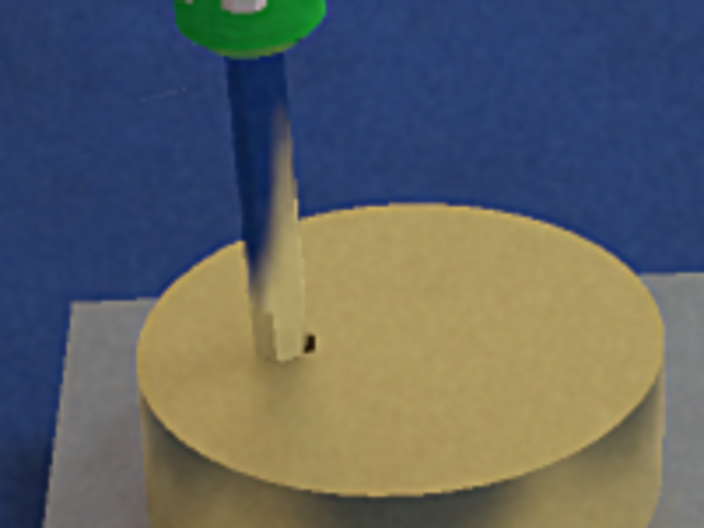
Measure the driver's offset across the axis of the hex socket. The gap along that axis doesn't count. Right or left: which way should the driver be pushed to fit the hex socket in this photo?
It should be pushed to the right.
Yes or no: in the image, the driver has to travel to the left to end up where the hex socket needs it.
No
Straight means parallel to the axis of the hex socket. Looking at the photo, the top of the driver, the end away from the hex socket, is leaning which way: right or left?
left
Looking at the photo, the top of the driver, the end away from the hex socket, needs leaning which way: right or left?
right
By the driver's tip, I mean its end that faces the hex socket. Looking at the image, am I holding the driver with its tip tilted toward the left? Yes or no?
No
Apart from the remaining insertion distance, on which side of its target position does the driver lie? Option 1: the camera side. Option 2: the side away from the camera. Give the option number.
1
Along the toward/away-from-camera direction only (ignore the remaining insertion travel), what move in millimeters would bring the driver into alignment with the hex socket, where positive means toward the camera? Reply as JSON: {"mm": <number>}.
{"mm": -1.8}
